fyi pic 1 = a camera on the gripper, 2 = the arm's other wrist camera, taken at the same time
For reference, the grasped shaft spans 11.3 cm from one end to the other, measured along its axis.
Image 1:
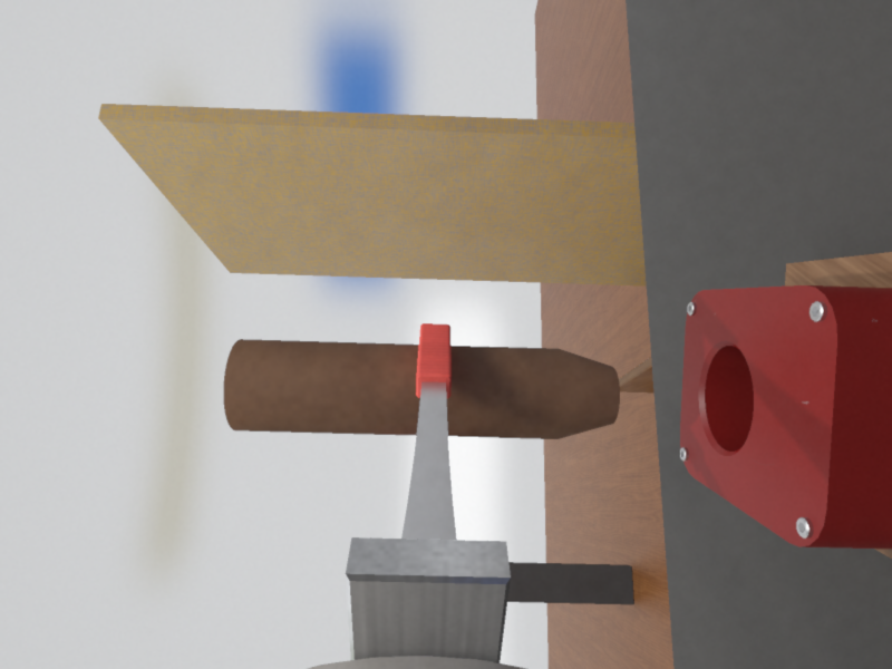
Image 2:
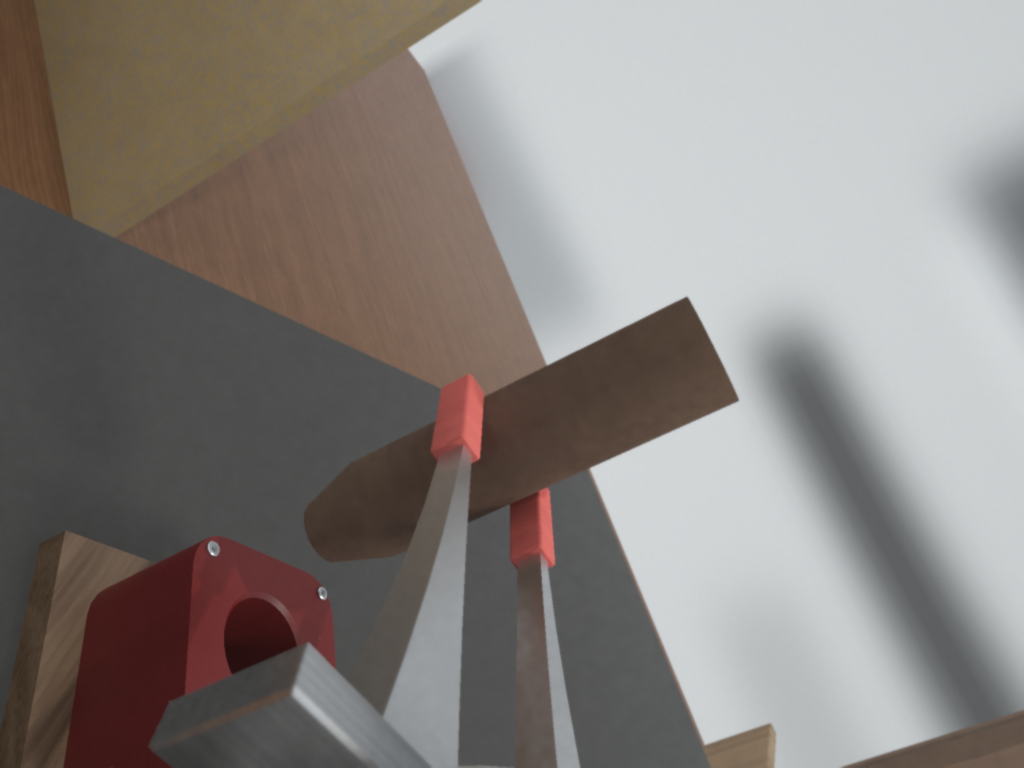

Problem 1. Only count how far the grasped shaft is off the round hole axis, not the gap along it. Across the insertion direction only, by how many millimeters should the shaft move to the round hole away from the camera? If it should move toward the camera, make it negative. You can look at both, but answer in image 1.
-23.5 mm

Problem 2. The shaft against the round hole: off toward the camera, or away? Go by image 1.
away

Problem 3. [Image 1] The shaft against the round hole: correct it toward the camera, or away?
toward the camera
